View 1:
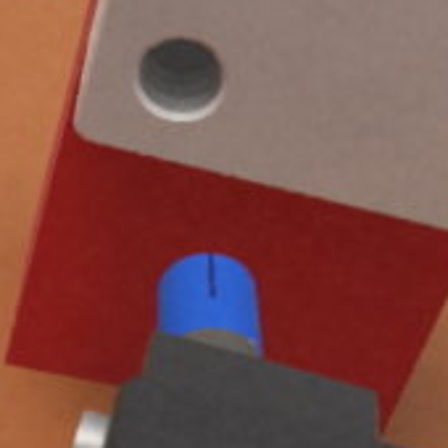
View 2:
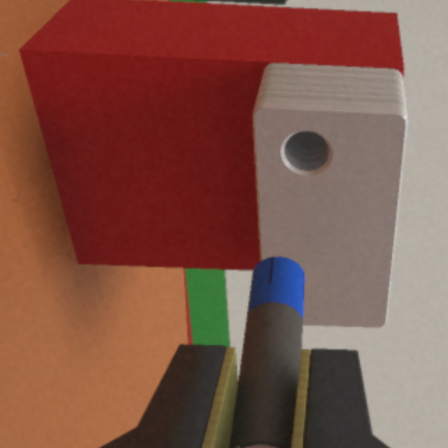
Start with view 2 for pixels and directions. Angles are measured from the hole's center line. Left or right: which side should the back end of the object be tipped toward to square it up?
Left
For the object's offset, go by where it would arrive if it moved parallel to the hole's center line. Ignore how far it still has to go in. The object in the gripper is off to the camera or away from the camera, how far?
Away from the camera, 4.9 mm.
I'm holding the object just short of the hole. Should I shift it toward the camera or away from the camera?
I should shift it toward the camera.
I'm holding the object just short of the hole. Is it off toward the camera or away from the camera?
It's off away from the camera.
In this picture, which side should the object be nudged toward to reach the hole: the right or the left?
It should be nudged toward the right.
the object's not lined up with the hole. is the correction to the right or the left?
to the right
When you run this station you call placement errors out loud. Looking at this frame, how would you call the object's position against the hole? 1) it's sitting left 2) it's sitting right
1
